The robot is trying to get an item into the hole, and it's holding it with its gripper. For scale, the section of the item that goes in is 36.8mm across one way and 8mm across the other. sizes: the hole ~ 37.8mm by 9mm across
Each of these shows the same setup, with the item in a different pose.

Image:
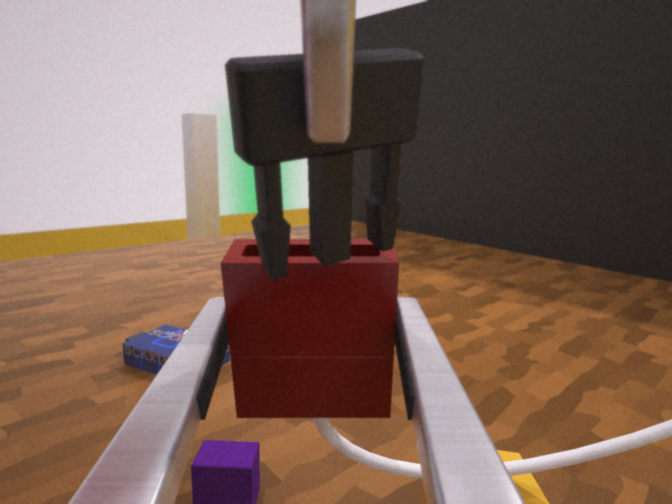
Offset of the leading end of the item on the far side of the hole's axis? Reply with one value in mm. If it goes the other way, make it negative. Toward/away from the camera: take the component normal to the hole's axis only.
-12
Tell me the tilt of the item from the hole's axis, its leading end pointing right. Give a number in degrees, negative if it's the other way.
0
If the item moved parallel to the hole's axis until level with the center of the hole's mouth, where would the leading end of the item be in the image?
[329, 268]
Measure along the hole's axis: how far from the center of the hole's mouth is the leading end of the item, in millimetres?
3 mm

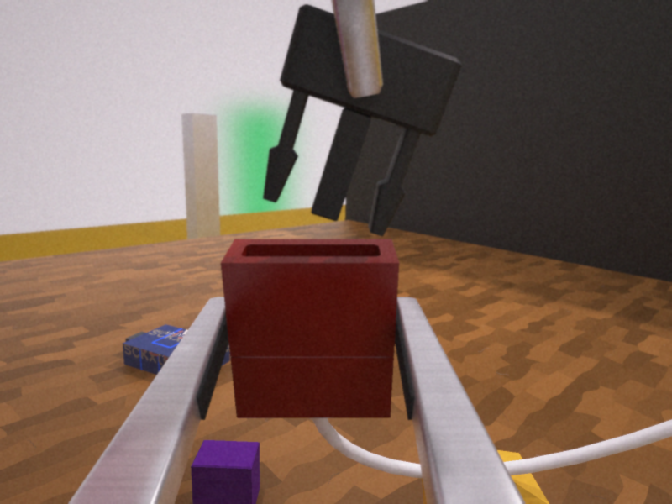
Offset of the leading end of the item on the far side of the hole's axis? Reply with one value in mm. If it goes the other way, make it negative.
0
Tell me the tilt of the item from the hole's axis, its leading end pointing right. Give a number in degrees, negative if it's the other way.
-18
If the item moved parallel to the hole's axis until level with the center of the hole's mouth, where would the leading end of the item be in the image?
[324, 250]
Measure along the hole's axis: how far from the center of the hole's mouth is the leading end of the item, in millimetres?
10 mm

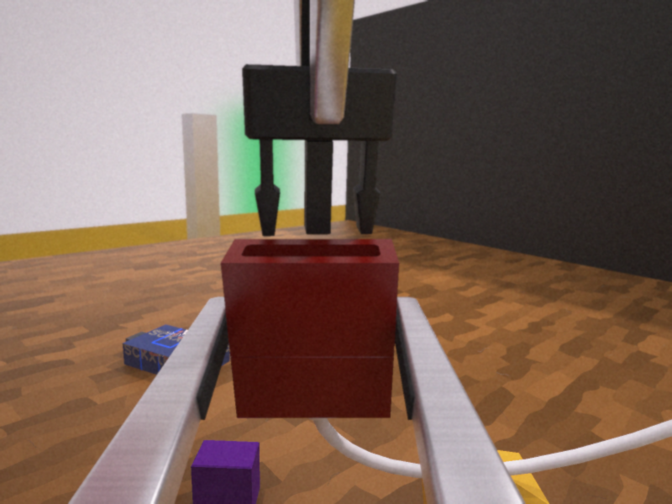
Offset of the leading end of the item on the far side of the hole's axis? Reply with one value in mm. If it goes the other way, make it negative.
+14
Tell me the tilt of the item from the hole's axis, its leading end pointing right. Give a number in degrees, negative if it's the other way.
-2
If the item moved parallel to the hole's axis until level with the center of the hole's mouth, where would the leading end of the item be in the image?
[317, 232]
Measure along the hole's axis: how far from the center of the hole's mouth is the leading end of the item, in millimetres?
1 mm

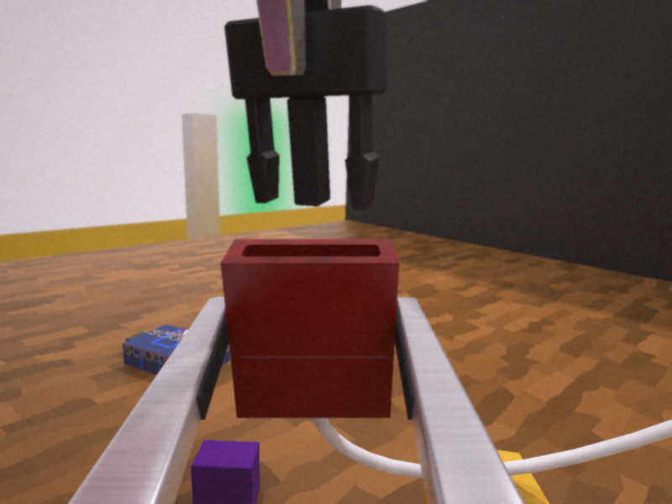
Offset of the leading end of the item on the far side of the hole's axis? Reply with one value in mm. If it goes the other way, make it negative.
+5
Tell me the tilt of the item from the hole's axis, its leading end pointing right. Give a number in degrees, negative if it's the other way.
+2
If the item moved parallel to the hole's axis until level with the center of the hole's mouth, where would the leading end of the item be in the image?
[313, 243]
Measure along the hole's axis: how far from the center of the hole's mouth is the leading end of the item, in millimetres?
12 mm
